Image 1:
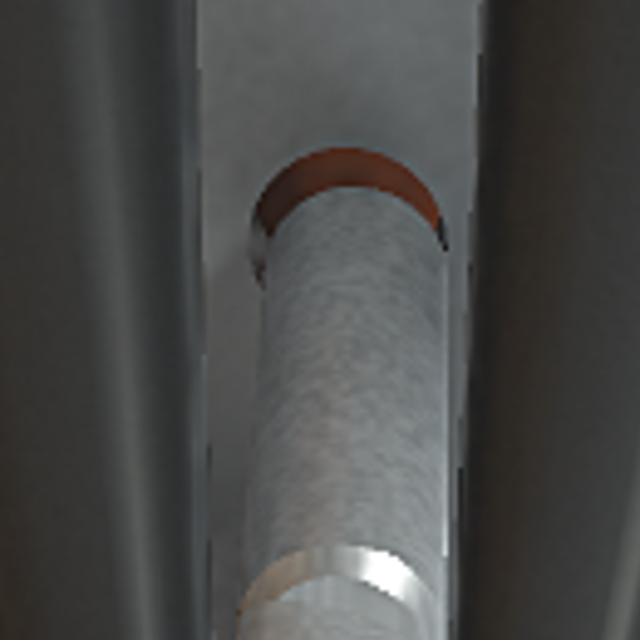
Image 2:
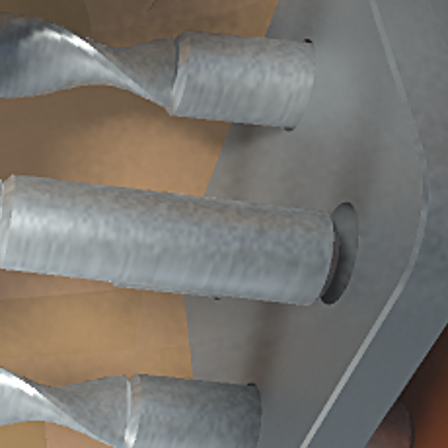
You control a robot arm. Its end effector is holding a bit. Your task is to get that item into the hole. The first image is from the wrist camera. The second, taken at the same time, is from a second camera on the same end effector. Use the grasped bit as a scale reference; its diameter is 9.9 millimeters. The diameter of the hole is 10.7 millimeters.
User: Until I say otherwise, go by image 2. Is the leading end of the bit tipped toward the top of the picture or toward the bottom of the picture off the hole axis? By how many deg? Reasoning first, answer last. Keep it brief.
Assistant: Leading end at [323, 259]
30 mm back along its center line: [39, 225]
If it were straight, that would be at [39, 229]
The difference has a component of 4.0 px toward the top of the picture
At about 9.67 px/mm, that's 4.0 / 9.67 = 0.4 mm
Its back end leans asin(0.4 / 30) = 1° that way, so its leading end points toward the bottom of the picture
Final answer: down, 1°

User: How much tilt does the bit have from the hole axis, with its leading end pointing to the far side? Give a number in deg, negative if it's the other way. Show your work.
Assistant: Leading end at [323, 259]
30 mm back along its center line: [39, 225]
If it were straight, that would be at [39, 229]
The difference has a component of 0.6 px to the far side
At about 1.21 px/mm, that's 0.6 / 1.21 = 0.5 mm
Its back end leans asin(0.5 / 30) = 1° that way, so its leading end points to the near side
Final answer: -1
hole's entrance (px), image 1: [347, 246]
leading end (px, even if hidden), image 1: [356, 268]
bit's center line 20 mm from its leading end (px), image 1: [348, 477]
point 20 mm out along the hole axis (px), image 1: [346, 453]
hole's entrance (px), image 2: [336, 253]
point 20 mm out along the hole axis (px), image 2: [146, 233]
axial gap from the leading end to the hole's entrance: 1.2 mm
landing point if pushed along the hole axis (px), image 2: [335, 260]
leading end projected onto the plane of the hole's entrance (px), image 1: [356, 256]
